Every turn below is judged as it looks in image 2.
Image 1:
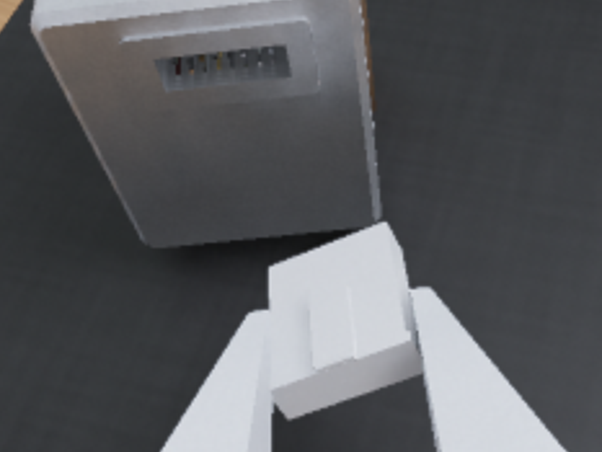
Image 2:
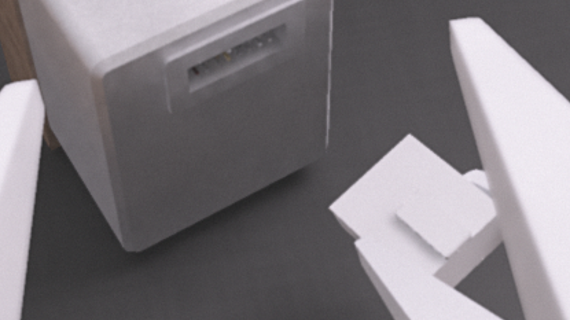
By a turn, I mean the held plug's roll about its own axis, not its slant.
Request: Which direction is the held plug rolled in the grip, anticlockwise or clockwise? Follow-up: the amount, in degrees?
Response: 16.2 deg anticlockwise
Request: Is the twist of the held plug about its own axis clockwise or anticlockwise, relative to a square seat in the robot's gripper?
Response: anticlockwise
